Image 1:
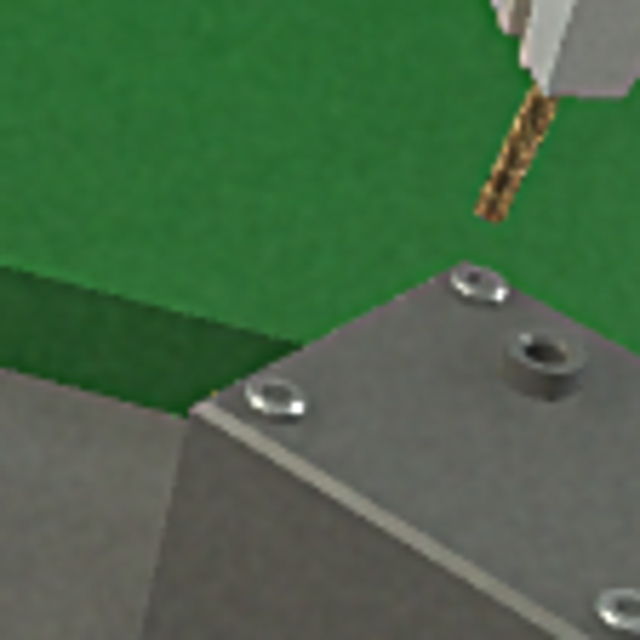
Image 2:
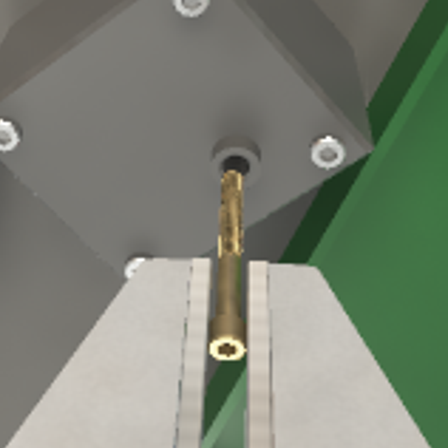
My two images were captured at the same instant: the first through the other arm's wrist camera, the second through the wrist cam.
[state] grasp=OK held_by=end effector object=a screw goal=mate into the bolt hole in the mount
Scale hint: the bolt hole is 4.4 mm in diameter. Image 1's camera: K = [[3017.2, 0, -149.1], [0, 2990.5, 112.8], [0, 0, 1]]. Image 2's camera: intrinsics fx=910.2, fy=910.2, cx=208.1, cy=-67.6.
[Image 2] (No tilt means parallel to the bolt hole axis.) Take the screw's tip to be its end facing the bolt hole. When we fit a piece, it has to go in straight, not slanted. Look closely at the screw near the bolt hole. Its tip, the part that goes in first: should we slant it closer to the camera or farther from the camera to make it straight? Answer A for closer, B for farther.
B
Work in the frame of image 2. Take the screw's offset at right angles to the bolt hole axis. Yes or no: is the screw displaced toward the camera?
Yes
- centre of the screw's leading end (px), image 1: [488, 214]
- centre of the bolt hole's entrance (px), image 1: [545, 349]
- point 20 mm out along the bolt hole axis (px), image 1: [595, 175]
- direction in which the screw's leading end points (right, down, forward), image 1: [-0.29, 0.84, 0.46]
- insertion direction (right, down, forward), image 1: [-0.12, 0.86, 0.49]
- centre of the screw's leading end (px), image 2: [232, 178]
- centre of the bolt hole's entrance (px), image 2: [236, 168]
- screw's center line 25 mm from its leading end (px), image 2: [227, 341]
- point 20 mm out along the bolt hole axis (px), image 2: [233, 257]
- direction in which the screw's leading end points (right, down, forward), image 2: [0.04, -0.52, 0.85]
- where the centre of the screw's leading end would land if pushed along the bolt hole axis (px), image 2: [234, 117]
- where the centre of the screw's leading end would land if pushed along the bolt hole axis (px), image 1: [453, 347]
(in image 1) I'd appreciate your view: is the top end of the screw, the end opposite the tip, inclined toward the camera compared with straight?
No
